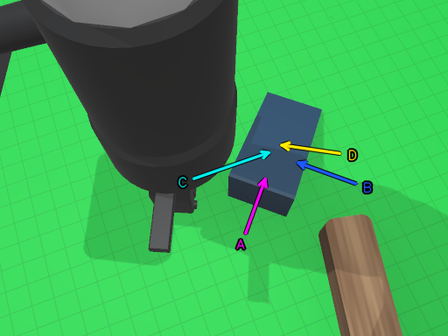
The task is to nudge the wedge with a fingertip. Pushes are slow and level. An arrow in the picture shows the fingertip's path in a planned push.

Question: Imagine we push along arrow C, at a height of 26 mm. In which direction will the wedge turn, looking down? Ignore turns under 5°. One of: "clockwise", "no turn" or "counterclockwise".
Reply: counterclockwise
